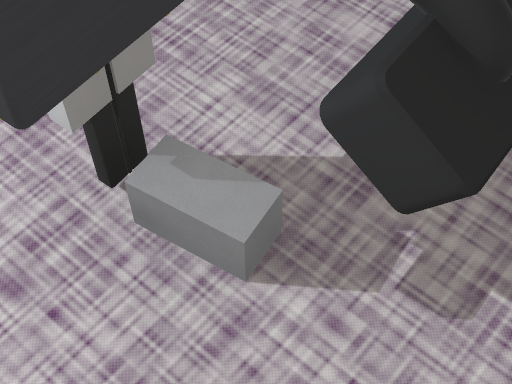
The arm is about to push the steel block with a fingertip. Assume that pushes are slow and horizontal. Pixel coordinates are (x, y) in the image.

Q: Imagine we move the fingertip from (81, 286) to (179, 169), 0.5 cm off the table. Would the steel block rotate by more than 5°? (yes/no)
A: yes

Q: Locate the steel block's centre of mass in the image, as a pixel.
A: (205, 207)
